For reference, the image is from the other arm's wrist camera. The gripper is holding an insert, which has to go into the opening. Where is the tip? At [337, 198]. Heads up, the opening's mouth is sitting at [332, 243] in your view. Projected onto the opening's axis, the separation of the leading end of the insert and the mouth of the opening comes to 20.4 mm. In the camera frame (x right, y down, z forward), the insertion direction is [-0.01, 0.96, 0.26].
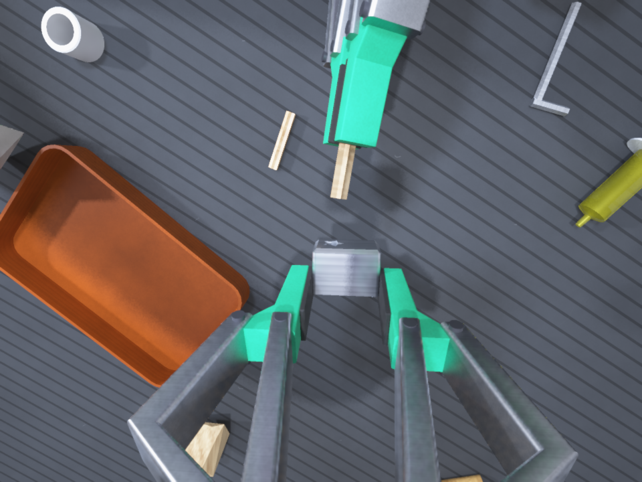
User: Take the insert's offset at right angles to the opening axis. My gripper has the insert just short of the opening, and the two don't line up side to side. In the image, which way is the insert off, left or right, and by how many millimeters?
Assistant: Right, 2 mm
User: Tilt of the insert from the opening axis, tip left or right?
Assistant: left
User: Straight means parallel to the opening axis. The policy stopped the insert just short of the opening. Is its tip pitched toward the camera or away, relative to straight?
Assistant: Its tip is pitched toward the camera.
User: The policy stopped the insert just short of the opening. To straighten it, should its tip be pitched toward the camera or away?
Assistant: Its tip should be pitched away from the camera.
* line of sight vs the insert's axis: 88°
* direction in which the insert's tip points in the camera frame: [-0.16, 0.97, 0.17]
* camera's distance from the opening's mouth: 15.2 cm
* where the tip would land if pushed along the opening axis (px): [336, 243]
